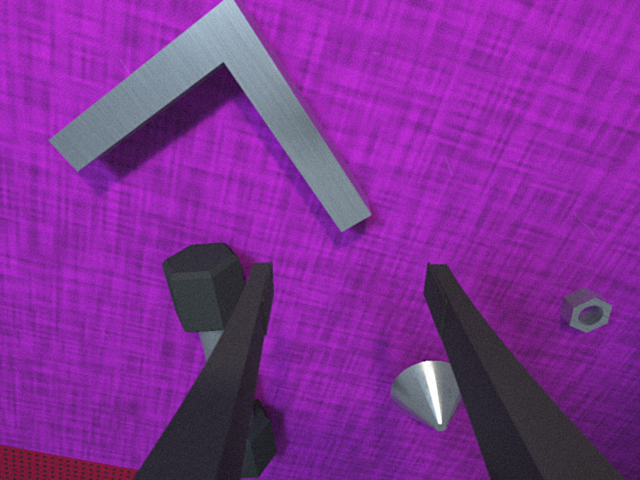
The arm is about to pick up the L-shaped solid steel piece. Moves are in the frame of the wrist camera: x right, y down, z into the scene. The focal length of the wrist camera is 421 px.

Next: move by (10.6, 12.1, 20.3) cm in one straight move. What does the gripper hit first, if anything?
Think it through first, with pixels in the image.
Path of the gripper's tip: (349, 277) to (461, 402)
Height above the table: 12.6 cm to -0.1 cm
After 22.2 cm, a finger hits the solid steel cone at (418, 400).
Answer: The solid steel cone

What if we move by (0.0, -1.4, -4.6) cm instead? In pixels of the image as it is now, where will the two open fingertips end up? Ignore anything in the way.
(251, 236) and (473, 238)

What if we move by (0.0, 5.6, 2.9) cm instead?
(281, 406) and (407, 407)
